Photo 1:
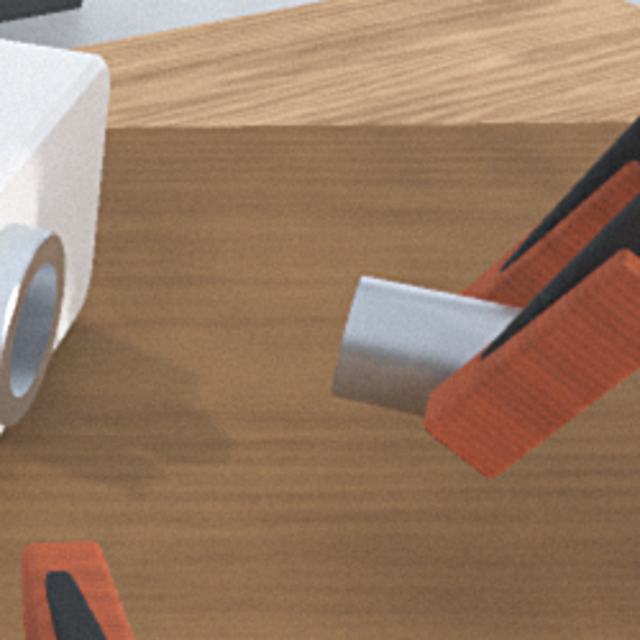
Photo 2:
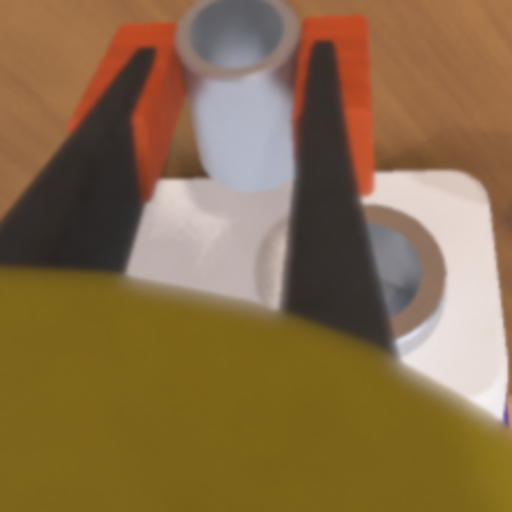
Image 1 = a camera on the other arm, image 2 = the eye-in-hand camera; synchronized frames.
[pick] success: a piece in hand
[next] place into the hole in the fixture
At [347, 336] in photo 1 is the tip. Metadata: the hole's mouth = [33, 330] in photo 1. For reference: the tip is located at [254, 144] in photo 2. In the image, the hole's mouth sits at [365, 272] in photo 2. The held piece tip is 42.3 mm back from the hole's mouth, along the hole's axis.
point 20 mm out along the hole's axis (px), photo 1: [166, 361]
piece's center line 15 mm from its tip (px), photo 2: [245, 86]
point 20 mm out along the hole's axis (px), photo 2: [362, 213]
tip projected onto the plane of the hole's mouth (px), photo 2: [276, 277]
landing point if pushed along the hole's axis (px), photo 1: [69, 275]
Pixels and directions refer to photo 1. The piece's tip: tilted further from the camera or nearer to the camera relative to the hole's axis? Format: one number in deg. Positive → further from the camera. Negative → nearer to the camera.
0
